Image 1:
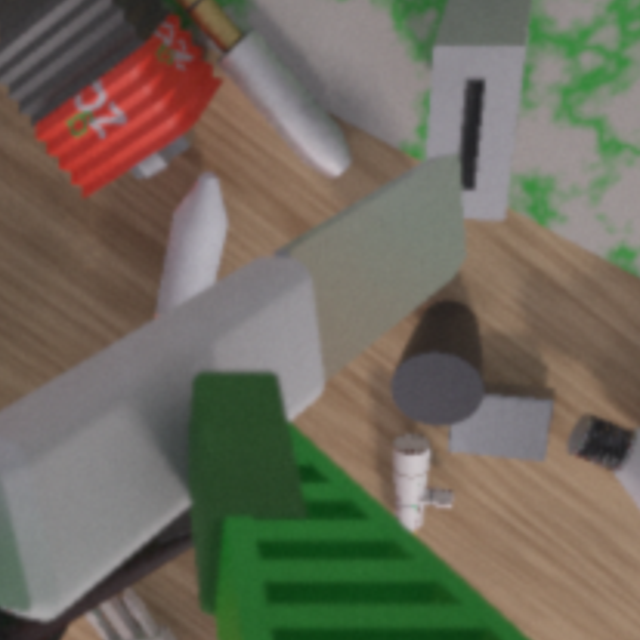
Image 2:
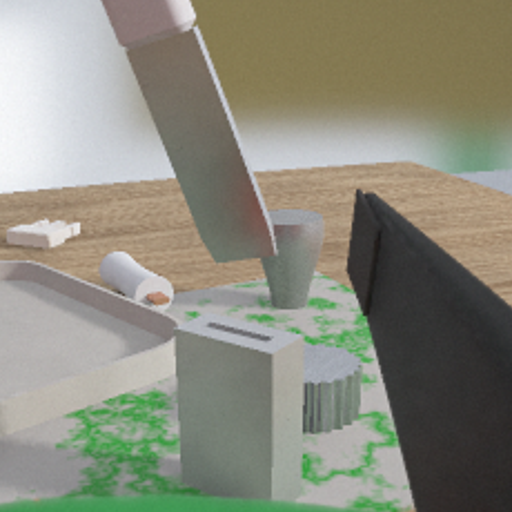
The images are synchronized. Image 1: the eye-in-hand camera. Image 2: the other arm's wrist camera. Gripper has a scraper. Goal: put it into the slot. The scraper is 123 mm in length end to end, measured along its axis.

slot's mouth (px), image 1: (470, 136)
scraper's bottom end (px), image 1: (459, 205)
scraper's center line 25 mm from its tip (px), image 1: (401, 247)
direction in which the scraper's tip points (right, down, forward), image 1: [0.59, -0.40, 0.70]
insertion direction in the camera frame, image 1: [0.33, -0.60, 0.73]
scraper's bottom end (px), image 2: (246, 258)
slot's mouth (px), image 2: (237, 331)
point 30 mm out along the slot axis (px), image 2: (234, 225)
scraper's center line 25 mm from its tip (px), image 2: (213, 173)
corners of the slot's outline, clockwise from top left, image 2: (203, 325), (210, 322), (274, 337), (266, 341)
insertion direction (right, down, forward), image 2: [0.05, 0.97, 0.26]
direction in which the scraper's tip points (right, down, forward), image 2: [0.37, 0.87, 0.33]
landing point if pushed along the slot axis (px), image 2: (247, 333)
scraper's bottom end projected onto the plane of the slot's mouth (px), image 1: (470, 153)
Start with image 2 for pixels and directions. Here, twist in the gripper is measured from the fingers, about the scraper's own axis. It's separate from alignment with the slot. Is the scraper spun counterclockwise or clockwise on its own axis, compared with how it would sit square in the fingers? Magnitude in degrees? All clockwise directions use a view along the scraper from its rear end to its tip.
13 deg counterclockwise
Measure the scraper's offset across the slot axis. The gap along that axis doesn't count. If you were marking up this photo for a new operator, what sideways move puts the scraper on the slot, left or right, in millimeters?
Left, 2.7 mm
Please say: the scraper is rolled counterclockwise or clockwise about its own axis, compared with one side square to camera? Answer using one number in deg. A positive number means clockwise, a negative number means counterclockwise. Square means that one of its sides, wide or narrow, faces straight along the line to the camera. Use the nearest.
32
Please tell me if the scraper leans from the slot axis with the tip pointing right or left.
right
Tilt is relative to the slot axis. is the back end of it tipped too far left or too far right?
left
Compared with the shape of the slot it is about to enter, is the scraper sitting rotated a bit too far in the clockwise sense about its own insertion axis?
No
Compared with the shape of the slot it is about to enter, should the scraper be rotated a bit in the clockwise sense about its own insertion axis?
Yes
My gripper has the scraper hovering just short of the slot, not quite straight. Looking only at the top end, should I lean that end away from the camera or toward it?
Away from the camera.
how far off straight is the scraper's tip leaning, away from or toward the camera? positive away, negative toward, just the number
+7°
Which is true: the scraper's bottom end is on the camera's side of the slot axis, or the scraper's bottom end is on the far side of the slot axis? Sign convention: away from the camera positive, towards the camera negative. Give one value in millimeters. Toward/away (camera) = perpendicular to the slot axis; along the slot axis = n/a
-1.8
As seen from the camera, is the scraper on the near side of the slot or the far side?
near
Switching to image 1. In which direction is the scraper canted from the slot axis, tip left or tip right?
right
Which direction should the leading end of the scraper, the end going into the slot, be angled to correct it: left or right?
left
